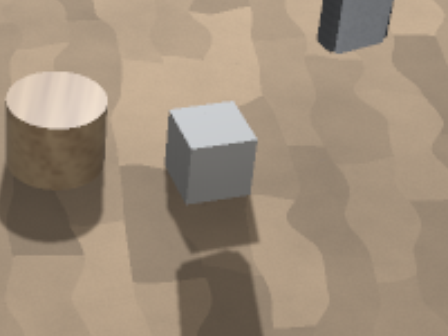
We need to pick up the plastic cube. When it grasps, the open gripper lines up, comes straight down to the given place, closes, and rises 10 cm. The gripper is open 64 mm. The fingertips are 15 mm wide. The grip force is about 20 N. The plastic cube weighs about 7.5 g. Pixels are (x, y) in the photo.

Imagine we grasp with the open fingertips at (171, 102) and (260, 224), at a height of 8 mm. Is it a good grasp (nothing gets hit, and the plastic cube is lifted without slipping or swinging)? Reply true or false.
true
